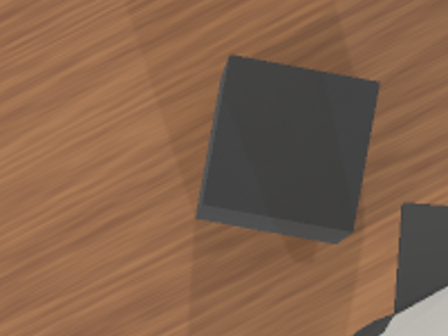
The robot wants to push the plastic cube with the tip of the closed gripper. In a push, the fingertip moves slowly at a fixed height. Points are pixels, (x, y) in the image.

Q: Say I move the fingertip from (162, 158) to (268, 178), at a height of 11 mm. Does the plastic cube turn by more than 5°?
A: Yes.

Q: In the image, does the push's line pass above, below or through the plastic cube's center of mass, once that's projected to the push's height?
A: Below it

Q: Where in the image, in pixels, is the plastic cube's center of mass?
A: (284, 152)

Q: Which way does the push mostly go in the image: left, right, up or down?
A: right
